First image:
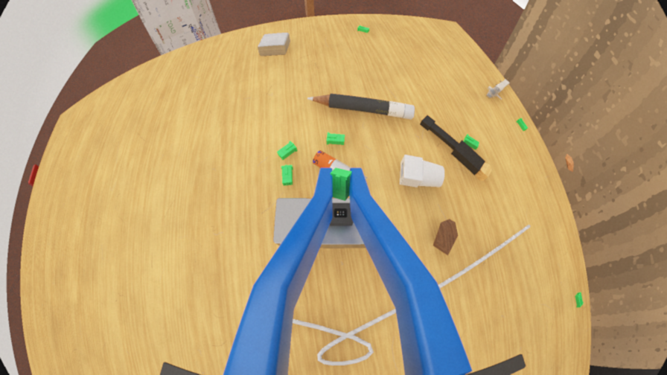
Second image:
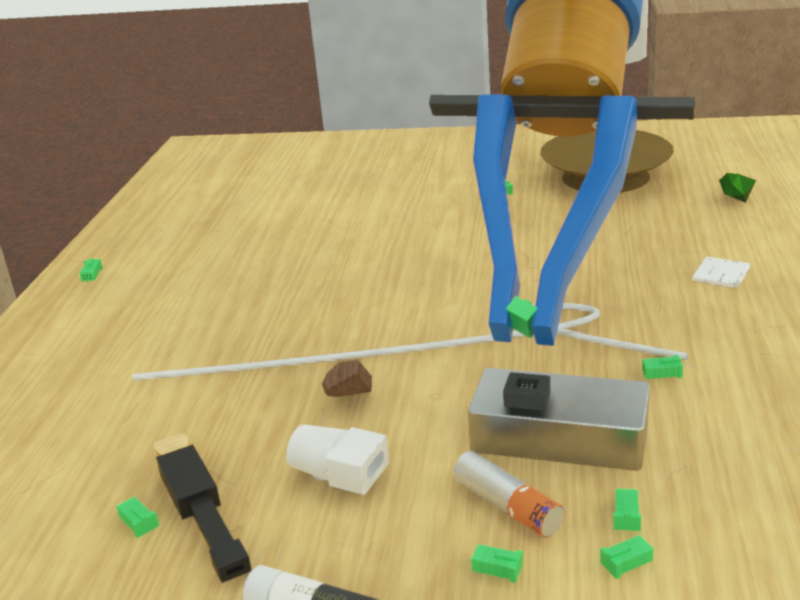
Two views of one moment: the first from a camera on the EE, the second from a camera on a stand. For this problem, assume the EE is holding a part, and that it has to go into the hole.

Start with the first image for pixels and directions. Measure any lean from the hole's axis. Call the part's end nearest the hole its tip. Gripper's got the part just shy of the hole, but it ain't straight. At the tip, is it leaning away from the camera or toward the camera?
Toward
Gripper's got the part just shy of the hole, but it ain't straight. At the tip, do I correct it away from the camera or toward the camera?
Away
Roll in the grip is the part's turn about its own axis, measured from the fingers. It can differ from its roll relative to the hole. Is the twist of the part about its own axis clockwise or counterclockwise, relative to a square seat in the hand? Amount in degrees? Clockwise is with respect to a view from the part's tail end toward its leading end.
26.5 degrees clockwise
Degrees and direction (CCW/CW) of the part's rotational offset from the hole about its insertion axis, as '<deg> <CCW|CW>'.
26.3 CW
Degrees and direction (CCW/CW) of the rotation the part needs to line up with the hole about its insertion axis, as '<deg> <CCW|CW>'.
26.3 CCW
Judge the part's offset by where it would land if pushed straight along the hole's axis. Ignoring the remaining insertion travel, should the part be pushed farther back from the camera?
No.
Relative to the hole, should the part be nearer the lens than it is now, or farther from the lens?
Nearer
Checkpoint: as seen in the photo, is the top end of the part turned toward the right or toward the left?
left
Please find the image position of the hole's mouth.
[340, 212]
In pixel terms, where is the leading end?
[340, 196]
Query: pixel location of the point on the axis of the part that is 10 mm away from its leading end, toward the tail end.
[341, 183]
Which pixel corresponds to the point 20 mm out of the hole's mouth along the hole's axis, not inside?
[341, 203]
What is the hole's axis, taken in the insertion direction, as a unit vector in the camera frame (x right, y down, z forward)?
[0.00, 0.39, 0.92]
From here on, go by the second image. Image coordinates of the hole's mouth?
[526, 383]
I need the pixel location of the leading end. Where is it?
[526, 328]
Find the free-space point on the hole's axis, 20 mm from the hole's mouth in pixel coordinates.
[525, 343]
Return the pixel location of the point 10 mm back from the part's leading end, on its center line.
[523, 316]
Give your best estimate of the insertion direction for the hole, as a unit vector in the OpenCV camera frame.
[0.08, 0.88, 0.48]
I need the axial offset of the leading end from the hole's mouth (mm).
28.8
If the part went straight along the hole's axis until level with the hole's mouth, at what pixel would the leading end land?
[527, 385]
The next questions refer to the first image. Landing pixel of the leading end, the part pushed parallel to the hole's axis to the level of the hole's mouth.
[339, 210]
